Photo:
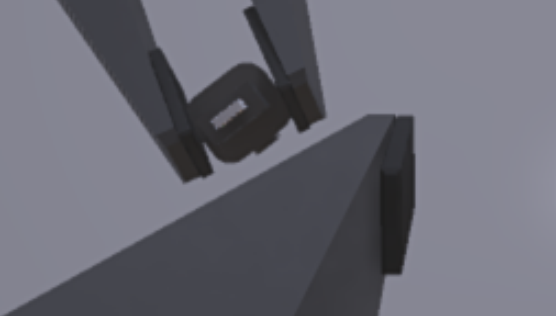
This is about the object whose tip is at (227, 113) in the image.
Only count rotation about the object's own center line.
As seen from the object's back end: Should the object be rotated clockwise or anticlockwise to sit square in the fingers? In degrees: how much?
Anticlockwise, 13 deg
